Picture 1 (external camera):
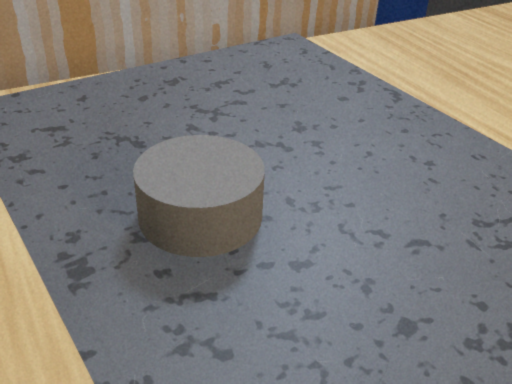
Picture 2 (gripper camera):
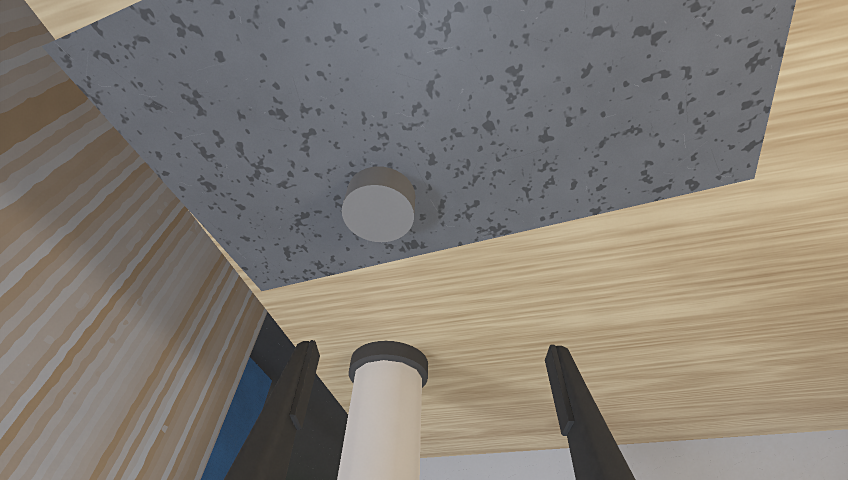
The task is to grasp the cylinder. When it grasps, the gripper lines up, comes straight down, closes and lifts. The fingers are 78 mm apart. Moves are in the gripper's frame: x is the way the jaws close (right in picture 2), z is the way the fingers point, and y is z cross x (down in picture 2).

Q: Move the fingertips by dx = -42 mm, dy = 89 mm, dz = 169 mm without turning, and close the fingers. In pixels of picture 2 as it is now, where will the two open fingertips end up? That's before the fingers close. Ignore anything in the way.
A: [333, 229] and [430, 230]

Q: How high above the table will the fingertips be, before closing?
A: 7 mm

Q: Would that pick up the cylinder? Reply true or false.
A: false

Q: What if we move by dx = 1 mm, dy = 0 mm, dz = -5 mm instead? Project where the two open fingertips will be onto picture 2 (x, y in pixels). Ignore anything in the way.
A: [316, 359] and [551, 364]

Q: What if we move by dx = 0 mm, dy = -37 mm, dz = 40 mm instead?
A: [324, 191] and [544, 193]

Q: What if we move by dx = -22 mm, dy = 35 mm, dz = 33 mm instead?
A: [301, 329] and [469, 332]

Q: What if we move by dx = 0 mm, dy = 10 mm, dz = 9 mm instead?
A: [328, 342] and [536, 346]

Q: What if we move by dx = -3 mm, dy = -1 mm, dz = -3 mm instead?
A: [307, 354] and [541, 358]

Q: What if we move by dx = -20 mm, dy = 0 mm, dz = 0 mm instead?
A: [261, 346] and [488, 350]

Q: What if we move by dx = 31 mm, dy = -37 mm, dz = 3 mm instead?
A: [403, 267] and [680, 271]

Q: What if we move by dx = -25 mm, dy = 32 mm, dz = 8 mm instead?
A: [276, 375] and [466, 379]
